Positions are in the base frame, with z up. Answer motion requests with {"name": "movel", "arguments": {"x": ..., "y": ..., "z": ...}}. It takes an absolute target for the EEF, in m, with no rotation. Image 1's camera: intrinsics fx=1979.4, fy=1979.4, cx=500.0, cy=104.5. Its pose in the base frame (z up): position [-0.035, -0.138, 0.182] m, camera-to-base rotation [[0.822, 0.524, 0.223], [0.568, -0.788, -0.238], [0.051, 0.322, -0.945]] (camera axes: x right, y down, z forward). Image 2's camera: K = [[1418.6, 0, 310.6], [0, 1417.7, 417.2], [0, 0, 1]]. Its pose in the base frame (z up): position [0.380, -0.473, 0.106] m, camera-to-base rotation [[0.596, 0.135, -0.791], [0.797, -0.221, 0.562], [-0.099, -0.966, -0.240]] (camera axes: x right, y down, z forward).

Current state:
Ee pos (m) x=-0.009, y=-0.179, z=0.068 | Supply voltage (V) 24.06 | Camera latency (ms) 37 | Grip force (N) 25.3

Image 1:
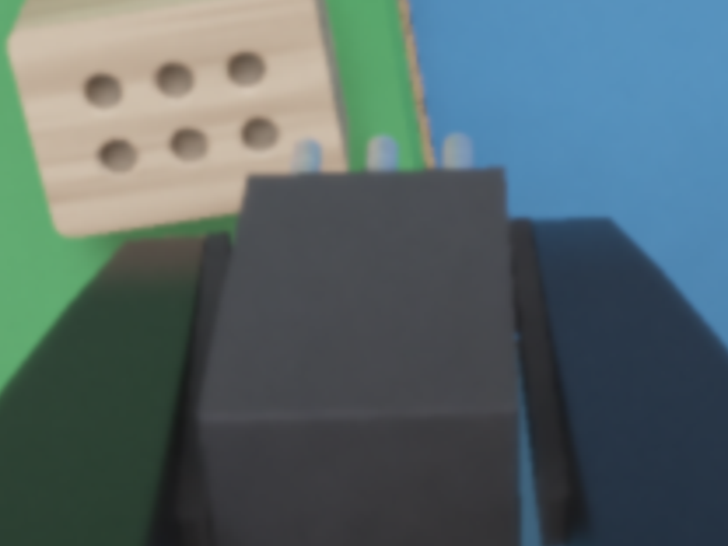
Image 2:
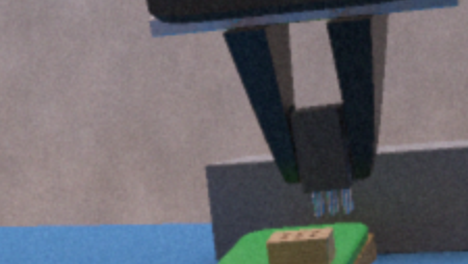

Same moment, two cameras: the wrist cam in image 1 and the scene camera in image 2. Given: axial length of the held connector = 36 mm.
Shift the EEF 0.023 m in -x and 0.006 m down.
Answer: {"name": "movel", "arguments": {"x": -0.032, "y": -0.179, "z": 0.062}}
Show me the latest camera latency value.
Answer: 37 ms
